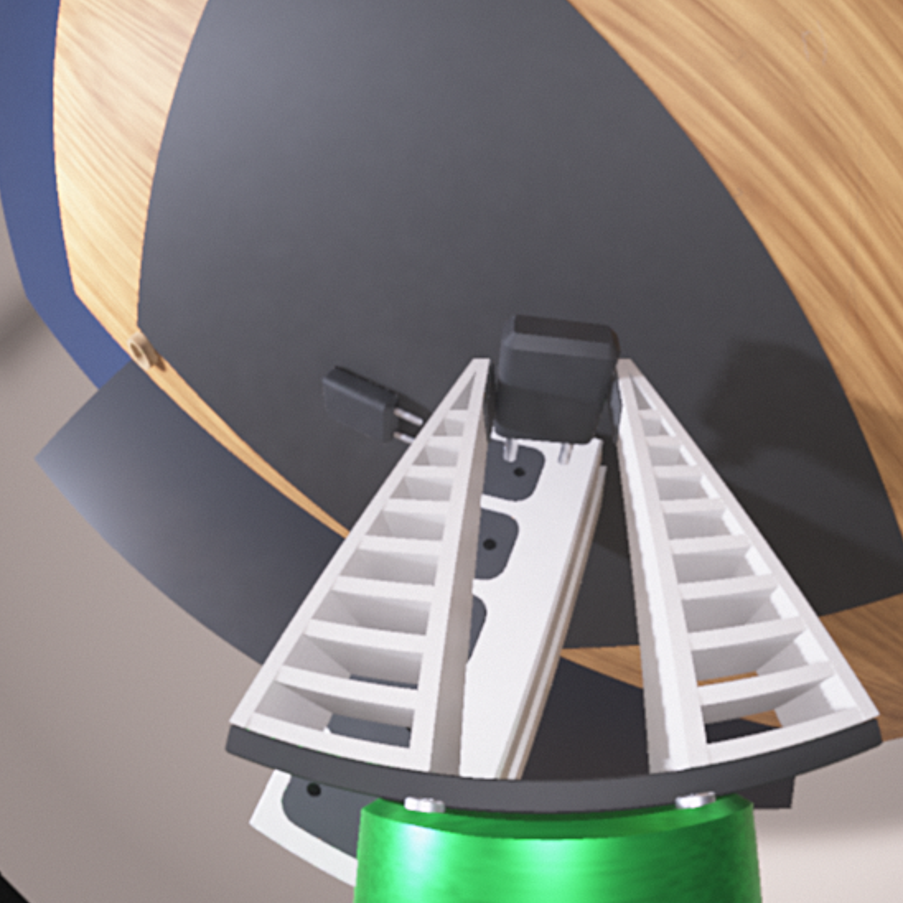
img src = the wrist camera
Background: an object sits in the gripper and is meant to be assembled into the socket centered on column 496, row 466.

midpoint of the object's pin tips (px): [536, 459]
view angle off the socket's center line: 39.1°
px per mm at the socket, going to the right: 2.6
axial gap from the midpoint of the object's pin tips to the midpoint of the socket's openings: 15.2 mm
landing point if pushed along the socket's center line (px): [537, 485]
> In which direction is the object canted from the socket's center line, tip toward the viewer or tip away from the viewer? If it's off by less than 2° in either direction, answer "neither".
away
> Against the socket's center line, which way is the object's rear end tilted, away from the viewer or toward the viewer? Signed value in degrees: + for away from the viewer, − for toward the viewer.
-3.6
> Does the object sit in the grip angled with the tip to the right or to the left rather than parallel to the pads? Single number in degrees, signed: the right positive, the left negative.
-7.9
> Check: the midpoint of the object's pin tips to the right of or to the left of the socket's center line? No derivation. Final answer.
right
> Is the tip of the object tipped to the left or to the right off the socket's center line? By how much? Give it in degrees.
8.0° left
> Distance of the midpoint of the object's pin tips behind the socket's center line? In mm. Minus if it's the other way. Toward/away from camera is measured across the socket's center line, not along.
-10.6
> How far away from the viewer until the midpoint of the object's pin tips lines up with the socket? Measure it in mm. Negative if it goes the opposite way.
+10.6
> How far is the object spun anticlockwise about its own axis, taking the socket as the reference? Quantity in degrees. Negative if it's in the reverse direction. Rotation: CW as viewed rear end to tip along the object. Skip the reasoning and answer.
+15.8
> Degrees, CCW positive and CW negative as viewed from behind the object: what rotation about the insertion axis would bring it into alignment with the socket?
-15.8°
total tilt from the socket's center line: 8.8°
